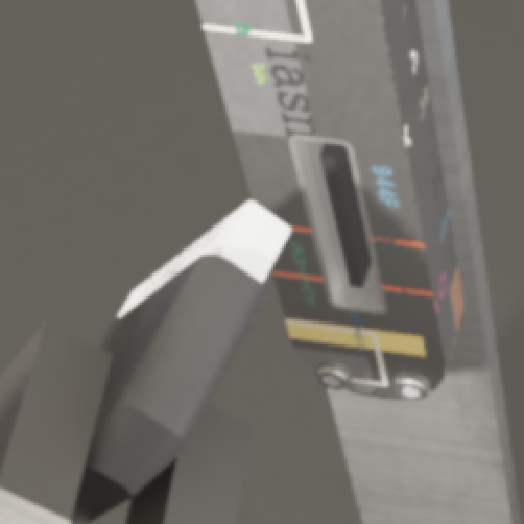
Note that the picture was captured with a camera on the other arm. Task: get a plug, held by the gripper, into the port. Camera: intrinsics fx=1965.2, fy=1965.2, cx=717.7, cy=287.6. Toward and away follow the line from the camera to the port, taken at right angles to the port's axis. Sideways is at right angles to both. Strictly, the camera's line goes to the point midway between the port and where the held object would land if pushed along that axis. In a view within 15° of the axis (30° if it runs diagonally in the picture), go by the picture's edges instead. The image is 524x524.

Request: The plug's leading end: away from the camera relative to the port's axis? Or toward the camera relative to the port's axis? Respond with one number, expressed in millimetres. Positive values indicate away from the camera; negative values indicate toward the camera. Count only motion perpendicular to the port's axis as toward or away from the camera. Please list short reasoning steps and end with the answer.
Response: Leading end at (209, 261), port at (340, 229)
Gap along the axis ≈ 12.5 mm
Pushed straight in, it lands at (239, 187)
Its miss has a component of 3.6 px toward the camera
Scale that way ≈ 4.41 px/mm
Offset = 3.6 / 4.41 = 0.8 mm
Answer: -0.8
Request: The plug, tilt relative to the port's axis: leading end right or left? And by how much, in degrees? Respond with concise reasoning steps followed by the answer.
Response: Leading end at (209, 261)
30 mm back along its center line: (101, 449)
If it were straight, that would be at (130, 456)
The difference has a component of 29.9 px left
At about 8.67 px/mm, that's 29.9 / 8.67 = 3.4 mm
Its rear end leans asin(3.4 / 30) = 7° that way, so its leading end points right
Answer: Right, 7 deg
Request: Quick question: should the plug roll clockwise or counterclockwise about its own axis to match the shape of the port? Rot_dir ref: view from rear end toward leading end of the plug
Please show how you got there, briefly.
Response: Across its leading end, its midline runs from (189, 247) to (229, 274)
Matched to the port, that would run from (187, 255) to (231, 266)
So it's rolled about 40° clockwise
Answer: Counterclockwise
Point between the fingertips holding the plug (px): (129, 394)
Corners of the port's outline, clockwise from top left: (293, 137), (346, 144), (382, 311), (334, 305)
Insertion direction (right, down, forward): [0.16, -0.78, 0.60]
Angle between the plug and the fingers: 24 deg
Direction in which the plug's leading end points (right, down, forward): [0.27, -0.75, 0.60]
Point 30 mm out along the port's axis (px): (274, 413)
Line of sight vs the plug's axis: 59 deg
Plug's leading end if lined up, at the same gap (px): (314, 302)
